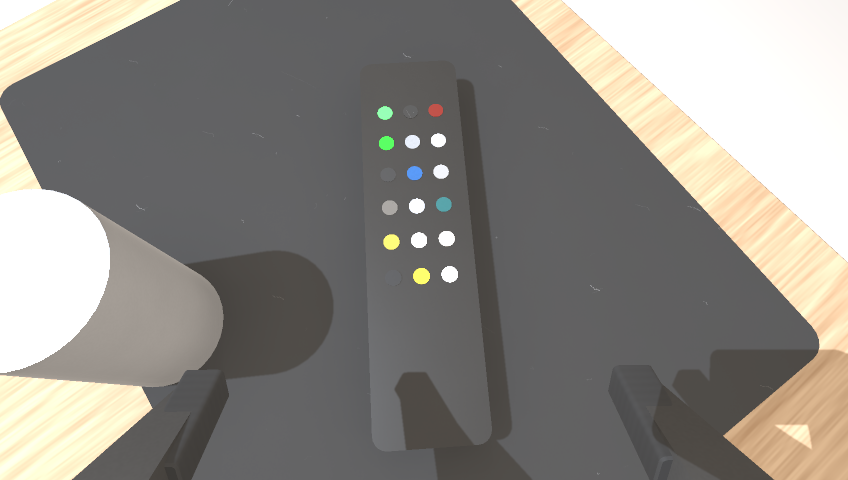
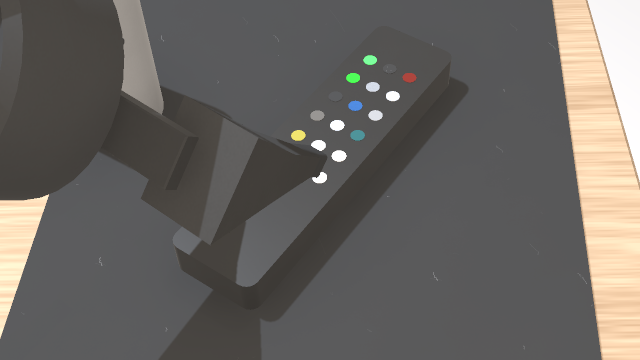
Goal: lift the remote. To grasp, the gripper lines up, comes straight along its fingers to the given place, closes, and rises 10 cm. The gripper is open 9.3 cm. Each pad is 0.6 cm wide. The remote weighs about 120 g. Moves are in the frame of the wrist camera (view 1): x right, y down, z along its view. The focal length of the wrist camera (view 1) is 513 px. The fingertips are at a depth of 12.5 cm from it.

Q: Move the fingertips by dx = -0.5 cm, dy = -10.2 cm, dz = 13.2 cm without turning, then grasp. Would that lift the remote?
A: Yes.

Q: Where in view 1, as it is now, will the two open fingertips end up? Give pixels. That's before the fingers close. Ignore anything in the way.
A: (319, 105) and (505, 104)
